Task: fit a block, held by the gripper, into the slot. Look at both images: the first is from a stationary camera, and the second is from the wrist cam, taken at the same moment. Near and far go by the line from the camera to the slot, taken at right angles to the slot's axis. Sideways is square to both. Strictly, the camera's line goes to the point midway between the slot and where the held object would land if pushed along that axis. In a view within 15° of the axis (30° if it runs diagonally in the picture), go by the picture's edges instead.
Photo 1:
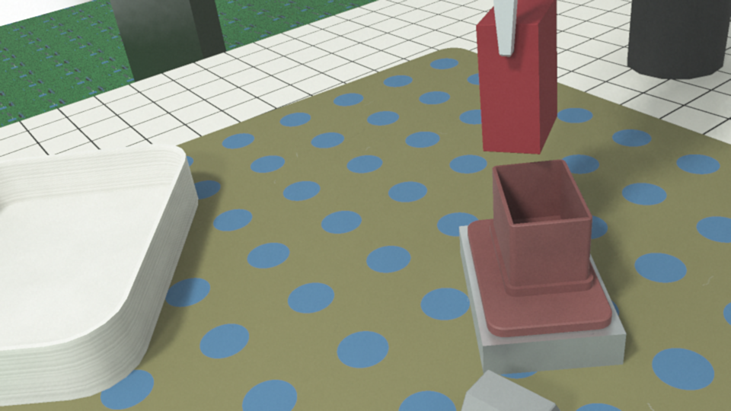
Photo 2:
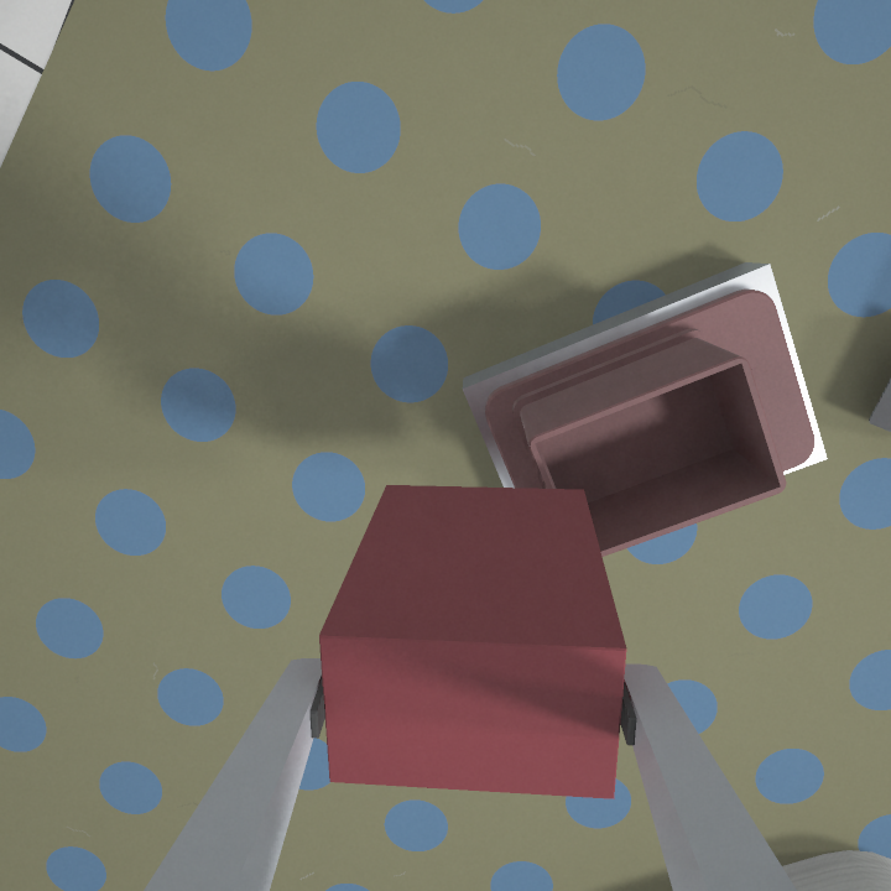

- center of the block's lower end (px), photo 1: (521, 133)
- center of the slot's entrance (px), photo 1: (539, 190)
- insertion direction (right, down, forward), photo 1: [0.11, 0.84, 0.53]
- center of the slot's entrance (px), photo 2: (657, 465)
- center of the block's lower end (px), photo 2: (483, 540)
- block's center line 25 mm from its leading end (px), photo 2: (479, 594)
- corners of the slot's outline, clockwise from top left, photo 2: (534, 443), (741, 363), (780, 486), (581, 558)
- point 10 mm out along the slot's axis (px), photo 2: (669, 478)
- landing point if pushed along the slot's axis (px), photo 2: (483, 529)
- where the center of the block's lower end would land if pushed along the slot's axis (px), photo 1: (521, 145)
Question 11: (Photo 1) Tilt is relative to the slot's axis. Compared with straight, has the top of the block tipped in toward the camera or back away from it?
It has tipped 3 degrees back away from the camera.
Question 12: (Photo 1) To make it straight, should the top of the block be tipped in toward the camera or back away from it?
It should be tipped 3 degrees in toward the camera.
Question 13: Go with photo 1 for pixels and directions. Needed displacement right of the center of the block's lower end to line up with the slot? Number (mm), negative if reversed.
8.5
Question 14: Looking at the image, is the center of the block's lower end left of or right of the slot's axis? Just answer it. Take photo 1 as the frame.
left
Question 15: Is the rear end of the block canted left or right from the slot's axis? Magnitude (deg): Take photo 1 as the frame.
2° left
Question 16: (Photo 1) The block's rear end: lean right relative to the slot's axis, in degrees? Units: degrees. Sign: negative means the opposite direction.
-2
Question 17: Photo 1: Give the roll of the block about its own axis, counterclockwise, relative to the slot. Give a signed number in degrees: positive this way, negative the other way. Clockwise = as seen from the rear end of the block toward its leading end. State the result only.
-23
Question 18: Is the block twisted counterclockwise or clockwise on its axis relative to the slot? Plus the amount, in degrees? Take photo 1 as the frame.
23° clockwise
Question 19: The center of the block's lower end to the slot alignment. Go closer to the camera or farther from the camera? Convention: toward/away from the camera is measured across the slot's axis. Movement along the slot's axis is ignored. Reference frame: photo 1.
closer
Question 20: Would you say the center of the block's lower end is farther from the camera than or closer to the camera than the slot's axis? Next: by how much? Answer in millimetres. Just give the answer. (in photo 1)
43.8 mm farther
